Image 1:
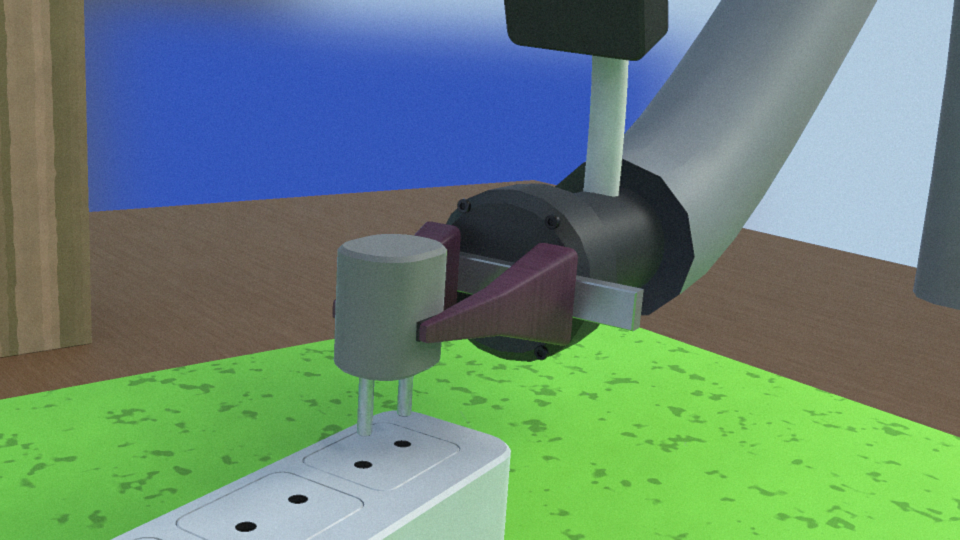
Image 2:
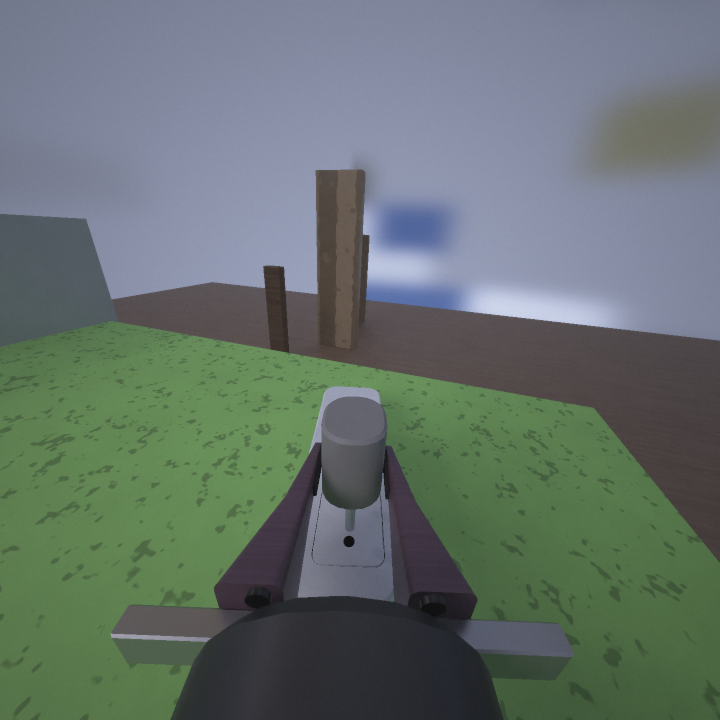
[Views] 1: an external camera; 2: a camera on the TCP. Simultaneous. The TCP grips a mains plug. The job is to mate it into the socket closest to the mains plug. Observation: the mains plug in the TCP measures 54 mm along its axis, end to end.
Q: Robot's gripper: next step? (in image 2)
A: It's lined up and straight, so slide it straight in.
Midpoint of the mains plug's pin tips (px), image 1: (384, 424)
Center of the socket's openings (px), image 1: (383, 454)
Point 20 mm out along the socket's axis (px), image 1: (386, 389)
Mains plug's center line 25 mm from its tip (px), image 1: (388, 342)
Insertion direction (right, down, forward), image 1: [-0.07, 0.97, 0.23]
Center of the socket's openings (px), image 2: (349, 522)
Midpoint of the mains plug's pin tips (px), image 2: (350, 508)
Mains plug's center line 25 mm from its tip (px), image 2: (352, 469)
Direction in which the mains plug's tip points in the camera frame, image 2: [-0.05, 0.91, 0.41]
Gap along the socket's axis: 9 mm
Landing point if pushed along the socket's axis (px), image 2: (349, 522)
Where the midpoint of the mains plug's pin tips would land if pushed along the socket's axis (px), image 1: (383, 454)
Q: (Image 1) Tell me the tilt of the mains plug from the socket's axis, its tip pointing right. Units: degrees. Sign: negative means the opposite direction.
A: 0.0
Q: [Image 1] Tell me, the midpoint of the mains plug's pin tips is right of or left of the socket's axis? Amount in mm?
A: 0 mm
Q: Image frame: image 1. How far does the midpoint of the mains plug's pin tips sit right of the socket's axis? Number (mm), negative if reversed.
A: 0
